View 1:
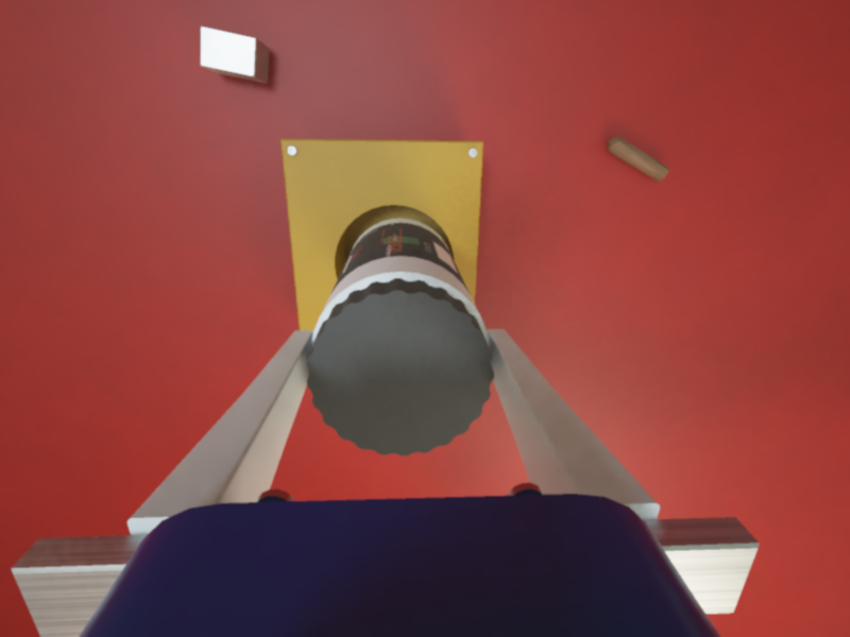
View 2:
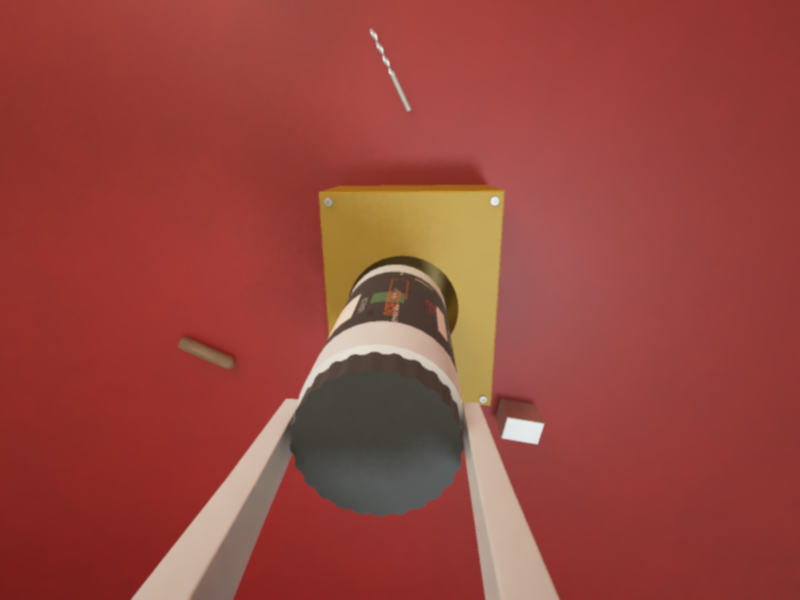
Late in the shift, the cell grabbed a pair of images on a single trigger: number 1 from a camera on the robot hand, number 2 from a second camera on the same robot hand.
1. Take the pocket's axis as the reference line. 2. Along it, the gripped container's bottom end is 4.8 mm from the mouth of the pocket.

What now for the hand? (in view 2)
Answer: It's lined up and straight, so push it straight in.
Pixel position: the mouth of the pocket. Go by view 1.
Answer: [394, 266]
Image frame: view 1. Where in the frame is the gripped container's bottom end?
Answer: [400, 270]
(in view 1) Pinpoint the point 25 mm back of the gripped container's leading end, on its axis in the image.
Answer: [400, 282]
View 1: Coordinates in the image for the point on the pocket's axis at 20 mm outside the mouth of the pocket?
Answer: [394, 275]
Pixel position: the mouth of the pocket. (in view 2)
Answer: [402, 310]
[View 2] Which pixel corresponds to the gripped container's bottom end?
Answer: [397, 311]
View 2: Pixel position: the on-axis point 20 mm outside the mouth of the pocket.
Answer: [401, 322]
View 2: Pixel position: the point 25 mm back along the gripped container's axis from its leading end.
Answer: [394, 326]
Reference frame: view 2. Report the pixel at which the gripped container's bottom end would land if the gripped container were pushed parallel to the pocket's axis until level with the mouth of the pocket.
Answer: [397, 308]
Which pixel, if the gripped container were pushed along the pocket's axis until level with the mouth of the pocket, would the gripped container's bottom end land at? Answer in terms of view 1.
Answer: [400, 267]
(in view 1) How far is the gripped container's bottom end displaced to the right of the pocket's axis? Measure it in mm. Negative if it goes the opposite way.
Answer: 3.3
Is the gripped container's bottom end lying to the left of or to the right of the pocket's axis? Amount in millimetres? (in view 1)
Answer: Right, 3.3 mm
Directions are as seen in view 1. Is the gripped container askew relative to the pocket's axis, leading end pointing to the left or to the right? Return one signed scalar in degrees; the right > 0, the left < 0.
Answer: 0
